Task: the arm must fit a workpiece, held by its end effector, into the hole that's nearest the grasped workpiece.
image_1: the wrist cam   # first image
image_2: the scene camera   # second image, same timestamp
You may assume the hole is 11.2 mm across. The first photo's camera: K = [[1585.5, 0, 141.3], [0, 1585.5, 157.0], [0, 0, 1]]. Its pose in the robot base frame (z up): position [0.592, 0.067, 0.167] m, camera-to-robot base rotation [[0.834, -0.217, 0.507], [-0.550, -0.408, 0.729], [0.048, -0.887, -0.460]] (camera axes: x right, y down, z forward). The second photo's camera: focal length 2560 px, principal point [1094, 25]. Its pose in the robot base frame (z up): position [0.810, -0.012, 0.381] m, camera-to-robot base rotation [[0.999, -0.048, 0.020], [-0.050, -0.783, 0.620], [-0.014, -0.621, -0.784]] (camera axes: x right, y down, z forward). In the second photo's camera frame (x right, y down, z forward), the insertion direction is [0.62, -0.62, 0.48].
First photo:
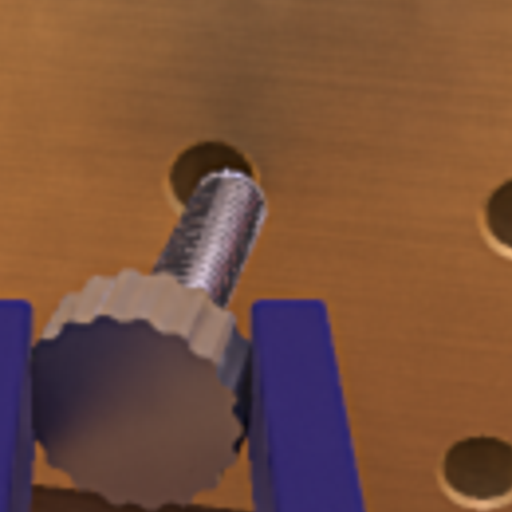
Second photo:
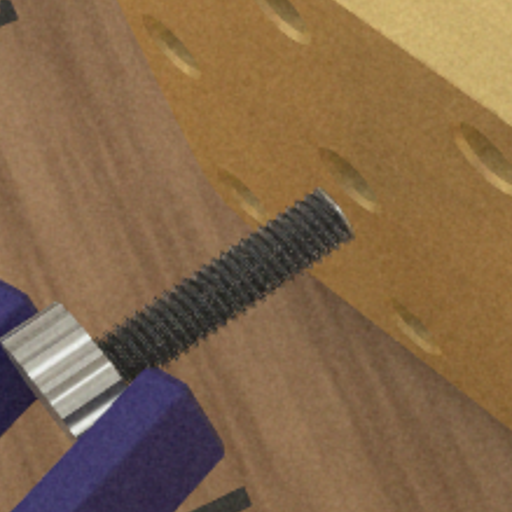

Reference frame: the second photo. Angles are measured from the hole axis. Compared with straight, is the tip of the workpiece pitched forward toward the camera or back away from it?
The tip is pitched forward toward the camera.
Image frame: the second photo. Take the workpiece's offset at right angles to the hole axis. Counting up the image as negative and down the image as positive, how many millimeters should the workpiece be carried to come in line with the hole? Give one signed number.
-2.4 mm
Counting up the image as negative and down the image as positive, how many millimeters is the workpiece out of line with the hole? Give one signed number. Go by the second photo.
+2.4 mm
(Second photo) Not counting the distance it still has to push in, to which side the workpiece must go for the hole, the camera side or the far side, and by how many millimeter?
To the far side, 1.8 mm.
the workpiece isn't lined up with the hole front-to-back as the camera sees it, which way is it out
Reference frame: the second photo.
forward, toward the camera
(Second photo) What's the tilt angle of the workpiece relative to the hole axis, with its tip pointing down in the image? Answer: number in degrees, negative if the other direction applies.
+6
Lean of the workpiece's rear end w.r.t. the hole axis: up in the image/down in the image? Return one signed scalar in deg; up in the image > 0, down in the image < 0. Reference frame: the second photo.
+6
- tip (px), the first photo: [230, 203]
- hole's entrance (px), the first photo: [211, 183]
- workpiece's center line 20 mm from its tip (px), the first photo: [193, 281]
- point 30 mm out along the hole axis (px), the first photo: [186, 305]
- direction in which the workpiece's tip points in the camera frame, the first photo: [0.27, -0.43, 0.86]
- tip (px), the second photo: [337, 212]
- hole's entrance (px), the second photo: [349, 180]
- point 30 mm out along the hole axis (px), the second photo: [191, 315]
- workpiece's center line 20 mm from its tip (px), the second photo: [220, 292]
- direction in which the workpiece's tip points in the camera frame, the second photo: [0.72, -0.55, 0.42]
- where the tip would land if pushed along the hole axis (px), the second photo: [363, 189]
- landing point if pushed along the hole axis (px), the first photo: [234, 185]
